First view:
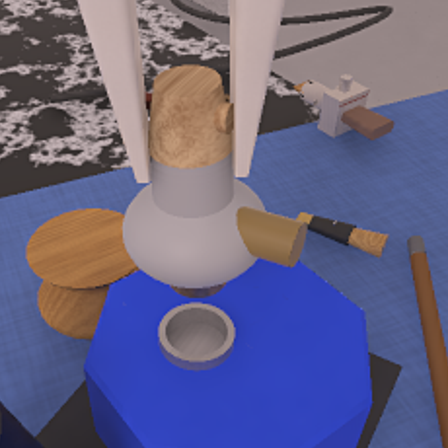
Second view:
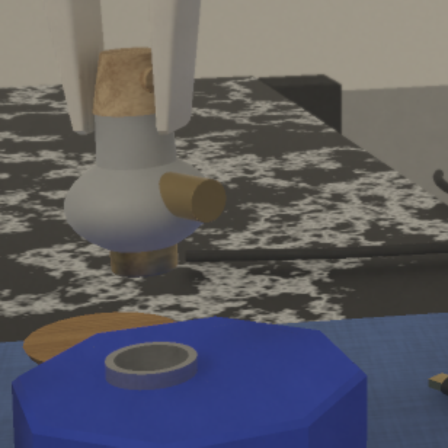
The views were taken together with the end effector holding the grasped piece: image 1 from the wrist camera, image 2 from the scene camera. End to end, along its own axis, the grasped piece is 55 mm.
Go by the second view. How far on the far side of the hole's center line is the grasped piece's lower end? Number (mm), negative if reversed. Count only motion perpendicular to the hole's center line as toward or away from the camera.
-2
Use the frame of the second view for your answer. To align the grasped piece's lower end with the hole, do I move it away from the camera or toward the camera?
away
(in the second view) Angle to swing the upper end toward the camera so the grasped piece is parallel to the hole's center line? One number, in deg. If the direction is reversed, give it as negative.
+1
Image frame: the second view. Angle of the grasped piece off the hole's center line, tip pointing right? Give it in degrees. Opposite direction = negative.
+3
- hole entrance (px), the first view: (196, 330)
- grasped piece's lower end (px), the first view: (197, 277)
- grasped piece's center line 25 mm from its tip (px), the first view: (193, 201)
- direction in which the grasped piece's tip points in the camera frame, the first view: [0.07, 0.72, 0.69]
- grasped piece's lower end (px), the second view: (145, 268)
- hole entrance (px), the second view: (151, 357)
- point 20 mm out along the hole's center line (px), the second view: (149, 282)
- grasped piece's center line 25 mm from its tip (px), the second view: (137, 171)
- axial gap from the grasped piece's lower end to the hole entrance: 25 mm
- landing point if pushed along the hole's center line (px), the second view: (147, 361)
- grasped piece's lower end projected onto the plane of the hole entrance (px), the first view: (196, 337)
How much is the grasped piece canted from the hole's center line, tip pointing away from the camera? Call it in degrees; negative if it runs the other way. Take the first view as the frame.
0
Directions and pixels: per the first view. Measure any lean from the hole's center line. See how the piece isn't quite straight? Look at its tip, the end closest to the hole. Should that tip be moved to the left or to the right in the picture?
Left
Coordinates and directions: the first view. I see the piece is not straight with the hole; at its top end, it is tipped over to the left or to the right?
It is tipped to the left.
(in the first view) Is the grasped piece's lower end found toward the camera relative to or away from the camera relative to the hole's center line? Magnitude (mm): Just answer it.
2 mm toward
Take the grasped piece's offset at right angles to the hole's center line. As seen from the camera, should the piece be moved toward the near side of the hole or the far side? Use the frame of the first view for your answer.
far
